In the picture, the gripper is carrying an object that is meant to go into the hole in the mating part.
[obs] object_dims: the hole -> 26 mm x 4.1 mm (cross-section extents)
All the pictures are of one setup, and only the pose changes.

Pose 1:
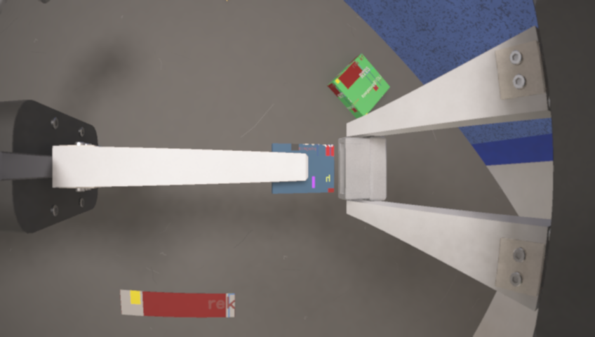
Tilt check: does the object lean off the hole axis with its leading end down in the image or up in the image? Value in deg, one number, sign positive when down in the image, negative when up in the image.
0.0

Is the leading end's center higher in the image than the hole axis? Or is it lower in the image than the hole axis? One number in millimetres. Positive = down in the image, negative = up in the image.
0.0

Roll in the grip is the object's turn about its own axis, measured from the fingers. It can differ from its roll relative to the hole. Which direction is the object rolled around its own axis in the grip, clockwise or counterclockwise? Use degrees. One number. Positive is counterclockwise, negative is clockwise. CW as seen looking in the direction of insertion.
0.0

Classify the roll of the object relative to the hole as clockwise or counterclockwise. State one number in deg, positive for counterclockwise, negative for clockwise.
0.0

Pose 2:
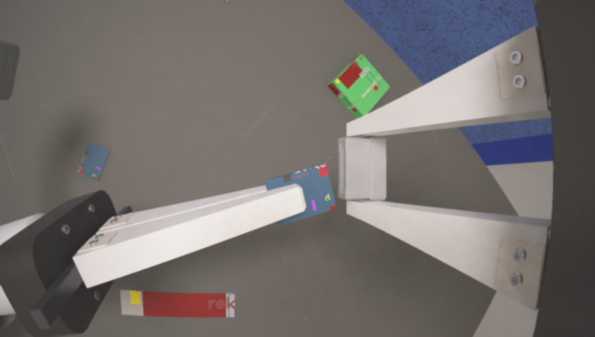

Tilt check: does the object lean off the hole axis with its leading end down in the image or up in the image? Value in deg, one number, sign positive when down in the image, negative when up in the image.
-15.0

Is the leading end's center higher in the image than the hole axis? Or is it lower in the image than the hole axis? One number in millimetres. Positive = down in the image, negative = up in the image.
9.0

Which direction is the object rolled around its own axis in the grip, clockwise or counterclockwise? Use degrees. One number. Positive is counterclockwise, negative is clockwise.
4.1

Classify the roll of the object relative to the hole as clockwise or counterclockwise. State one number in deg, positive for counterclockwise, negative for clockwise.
-5.5

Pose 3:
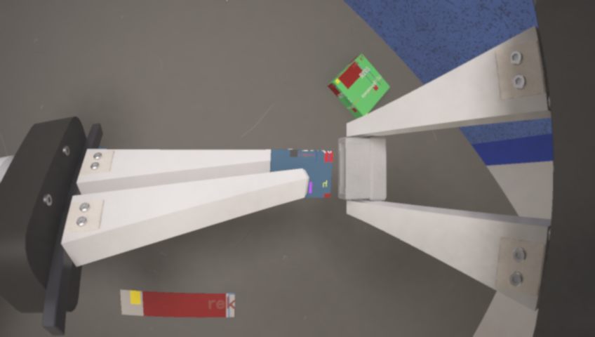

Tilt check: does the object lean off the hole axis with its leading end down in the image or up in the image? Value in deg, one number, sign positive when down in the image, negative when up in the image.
0.4

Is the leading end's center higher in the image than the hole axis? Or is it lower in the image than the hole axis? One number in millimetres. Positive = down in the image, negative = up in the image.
2.8

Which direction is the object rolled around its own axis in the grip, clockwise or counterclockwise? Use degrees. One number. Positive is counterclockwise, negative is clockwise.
30.1

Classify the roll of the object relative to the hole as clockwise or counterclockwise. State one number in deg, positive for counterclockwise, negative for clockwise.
-8.6

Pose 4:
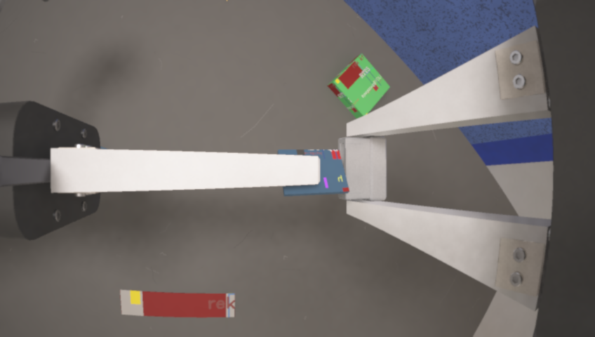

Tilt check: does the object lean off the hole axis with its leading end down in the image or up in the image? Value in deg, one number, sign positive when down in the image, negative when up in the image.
-1.2

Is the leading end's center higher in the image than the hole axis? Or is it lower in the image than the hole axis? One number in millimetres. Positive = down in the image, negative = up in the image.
1.1

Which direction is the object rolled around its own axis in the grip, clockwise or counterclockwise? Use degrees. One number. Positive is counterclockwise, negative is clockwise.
30.6

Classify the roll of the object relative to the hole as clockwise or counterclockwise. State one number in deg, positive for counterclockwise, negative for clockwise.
30.5

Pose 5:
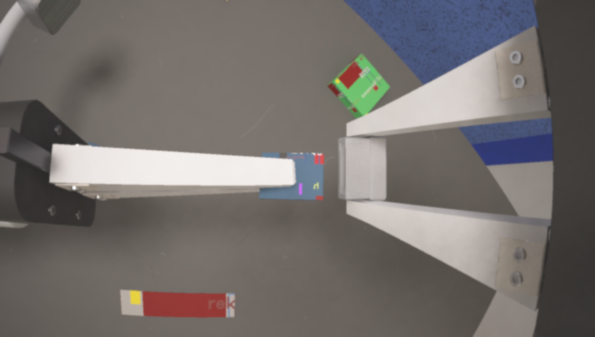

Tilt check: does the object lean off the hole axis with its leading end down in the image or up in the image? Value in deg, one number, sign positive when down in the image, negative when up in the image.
1.3

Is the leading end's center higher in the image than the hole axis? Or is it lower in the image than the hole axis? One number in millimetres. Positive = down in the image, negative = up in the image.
4.2

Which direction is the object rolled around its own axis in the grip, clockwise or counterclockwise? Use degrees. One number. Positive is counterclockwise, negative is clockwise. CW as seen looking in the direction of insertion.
2.3

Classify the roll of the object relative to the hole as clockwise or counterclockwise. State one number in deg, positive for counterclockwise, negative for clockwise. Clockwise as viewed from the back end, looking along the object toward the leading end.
14.5

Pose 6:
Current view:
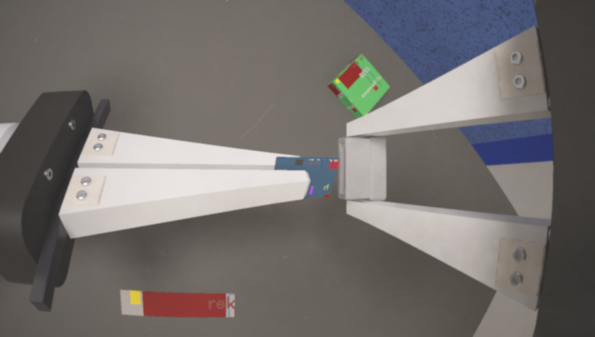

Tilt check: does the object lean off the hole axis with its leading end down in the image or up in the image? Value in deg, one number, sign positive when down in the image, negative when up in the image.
0.0

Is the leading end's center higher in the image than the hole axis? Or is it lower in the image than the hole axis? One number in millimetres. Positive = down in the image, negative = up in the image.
5.0

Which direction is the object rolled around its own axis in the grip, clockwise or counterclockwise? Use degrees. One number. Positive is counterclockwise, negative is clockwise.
8.0

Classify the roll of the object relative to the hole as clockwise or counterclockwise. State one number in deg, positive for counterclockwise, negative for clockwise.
-34.3

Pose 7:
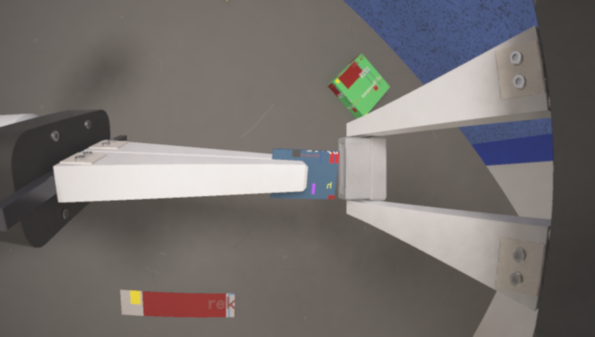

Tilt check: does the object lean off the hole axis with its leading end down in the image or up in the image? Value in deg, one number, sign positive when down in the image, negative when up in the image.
1.7

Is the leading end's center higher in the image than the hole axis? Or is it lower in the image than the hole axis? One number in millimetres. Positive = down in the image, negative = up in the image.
3.4

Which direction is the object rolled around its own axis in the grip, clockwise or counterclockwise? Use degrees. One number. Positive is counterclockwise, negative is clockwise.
0.0

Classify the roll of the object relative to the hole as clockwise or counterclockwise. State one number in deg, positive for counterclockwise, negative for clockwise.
-15.7

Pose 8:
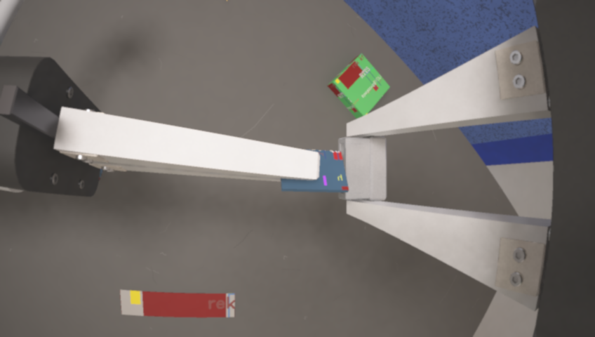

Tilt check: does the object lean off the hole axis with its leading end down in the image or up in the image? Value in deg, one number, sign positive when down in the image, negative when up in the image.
2.0

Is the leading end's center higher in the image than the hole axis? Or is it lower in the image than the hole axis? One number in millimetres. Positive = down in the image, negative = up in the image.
1.3

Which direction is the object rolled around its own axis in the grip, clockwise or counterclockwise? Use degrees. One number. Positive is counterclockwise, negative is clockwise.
30.4

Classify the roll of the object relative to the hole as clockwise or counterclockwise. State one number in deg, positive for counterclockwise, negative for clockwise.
37.0
